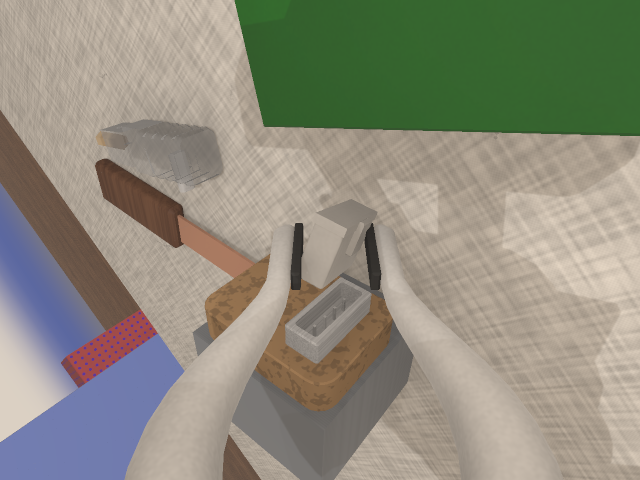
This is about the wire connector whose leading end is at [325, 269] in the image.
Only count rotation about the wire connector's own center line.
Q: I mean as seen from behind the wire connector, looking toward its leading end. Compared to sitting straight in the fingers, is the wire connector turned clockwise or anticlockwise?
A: Clockwise

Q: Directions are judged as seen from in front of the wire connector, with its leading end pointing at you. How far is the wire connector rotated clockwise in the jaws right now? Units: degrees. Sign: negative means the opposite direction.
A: -24

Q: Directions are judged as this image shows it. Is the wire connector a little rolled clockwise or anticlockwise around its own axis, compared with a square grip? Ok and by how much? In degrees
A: 24° clockwise
